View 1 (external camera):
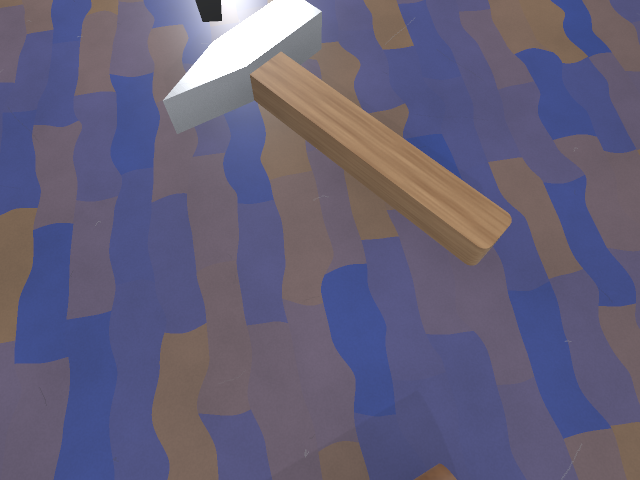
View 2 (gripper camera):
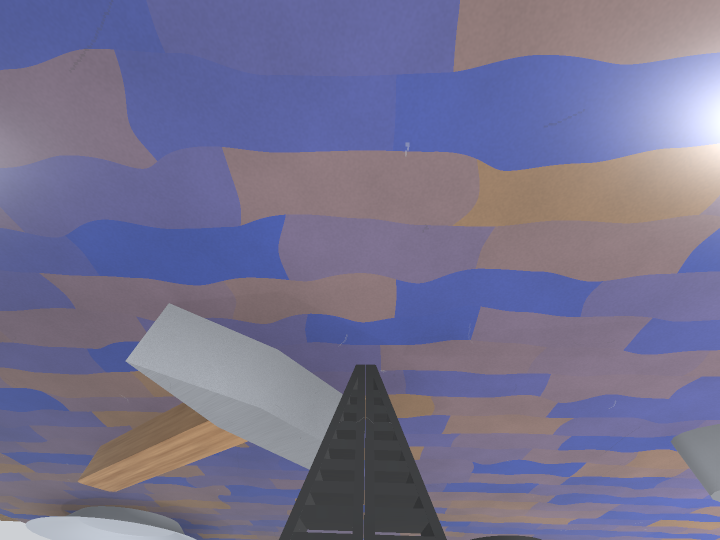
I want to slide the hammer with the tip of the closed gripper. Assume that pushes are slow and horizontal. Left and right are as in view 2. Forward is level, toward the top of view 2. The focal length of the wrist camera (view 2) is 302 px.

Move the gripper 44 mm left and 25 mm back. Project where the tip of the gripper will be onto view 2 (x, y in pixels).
[266, 402]

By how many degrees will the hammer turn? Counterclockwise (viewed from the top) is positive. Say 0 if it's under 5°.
0
